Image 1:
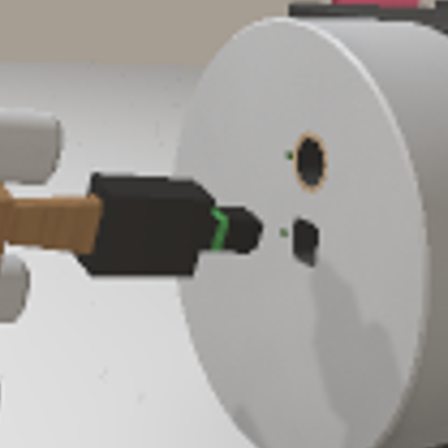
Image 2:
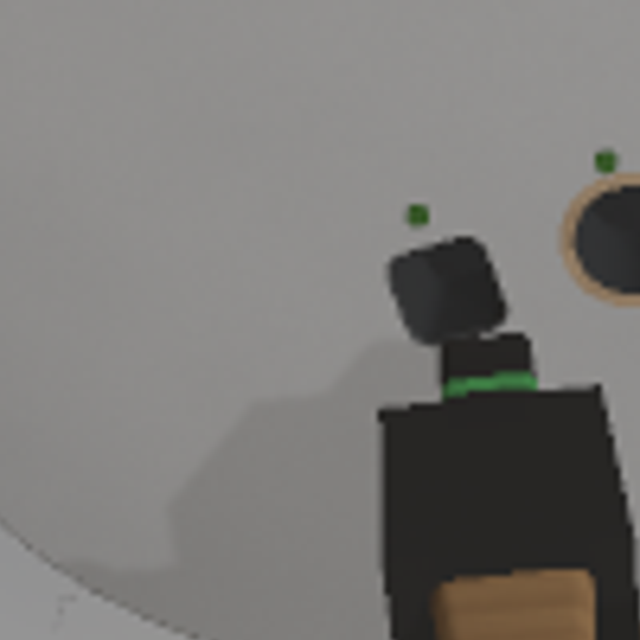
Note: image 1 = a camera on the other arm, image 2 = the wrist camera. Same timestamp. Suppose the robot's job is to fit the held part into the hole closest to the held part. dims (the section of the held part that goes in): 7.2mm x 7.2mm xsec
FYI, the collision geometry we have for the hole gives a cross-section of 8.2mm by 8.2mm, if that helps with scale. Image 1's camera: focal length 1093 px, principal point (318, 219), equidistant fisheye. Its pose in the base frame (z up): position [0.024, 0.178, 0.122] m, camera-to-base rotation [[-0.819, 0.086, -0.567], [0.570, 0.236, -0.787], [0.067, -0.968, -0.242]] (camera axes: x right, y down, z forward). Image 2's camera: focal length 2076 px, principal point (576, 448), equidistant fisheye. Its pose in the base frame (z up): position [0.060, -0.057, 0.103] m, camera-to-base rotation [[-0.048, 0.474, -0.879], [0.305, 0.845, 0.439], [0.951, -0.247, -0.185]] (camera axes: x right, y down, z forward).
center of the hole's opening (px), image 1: (304, 241)
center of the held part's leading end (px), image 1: (253, 230)
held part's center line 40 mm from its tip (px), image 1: (64, 223)
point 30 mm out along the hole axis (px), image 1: (172, 257)
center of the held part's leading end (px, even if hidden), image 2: (486, 368)
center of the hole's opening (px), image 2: (446, 292)
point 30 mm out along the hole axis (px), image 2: (403, 464)
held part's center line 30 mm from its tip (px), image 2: (509, 568)
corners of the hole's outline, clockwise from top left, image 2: (384, 262), (477, 236), (508, 322), (417, 347)
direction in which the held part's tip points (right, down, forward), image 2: [-0.09, -0.47, 0.88]
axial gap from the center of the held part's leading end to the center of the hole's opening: 13.5 mm
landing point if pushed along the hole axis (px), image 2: (500, 297)
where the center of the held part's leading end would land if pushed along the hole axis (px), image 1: (311, 224)

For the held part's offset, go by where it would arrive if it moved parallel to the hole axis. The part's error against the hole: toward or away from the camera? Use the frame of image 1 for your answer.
Toward

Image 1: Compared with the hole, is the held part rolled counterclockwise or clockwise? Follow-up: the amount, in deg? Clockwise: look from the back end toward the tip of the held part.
clockwise, 14°

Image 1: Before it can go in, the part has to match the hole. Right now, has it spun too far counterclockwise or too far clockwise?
clockwise

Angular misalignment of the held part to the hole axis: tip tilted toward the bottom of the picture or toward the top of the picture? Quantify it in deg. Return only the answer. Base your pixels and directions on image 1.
down, 6°

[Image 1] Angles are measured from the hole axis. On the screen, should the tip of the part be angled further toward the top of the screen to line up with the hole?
Yes

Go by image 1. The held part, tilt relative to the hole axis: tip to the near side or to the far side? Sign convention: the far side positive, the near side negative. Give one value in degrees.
4

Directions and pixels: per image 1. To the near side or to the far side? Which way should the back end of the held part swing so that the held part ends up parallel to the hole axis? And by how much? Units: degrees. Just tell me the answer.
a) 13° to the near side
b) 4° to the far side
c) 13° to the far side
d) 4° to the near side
b
